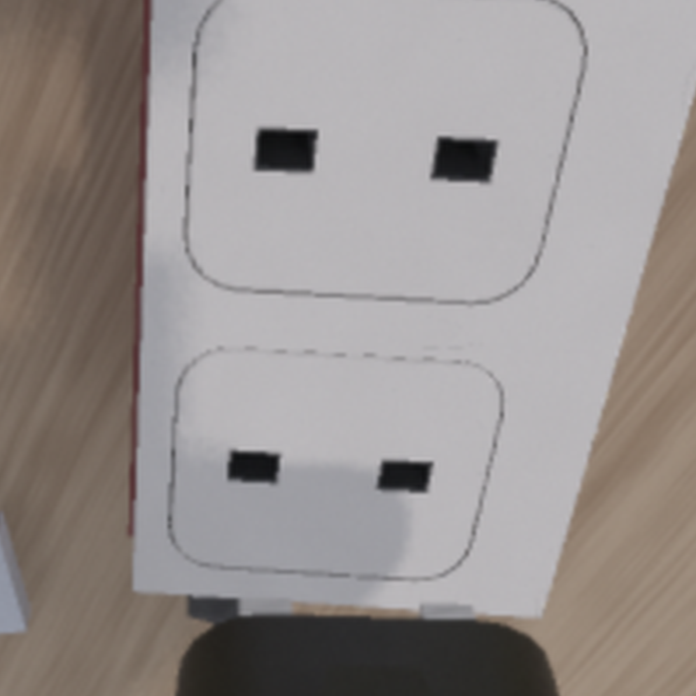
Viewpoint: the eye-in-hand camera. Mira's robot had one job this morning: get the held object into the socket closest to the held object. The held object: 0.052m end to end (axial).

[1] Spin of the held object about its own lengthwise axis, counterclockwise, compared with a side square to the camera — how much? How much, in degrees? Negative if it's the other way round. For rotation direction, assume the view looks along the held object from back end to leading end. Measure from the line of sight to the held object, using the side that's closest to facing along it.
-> -9

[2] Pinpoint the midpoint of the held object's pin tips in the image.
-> [353, 611]

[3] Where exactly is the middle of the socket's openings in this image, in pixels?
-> [328, 471]

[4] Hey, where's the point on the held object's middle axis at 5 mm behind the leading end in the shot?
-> [356, 636]

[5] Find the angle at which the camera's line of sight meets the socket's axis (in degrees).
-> 31°

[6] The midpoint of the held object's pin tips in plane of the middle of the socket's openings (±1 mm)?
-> no

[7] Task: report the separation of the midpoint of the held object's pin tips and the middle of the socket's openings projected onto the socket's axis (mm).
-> 37 mm

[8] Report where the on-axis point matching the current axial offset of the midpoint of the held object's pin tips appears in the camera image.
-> [340, 624]

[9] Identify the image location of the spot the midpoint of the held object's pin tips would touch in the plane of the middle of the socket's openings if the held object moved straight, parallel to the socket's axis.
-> [340, 459]
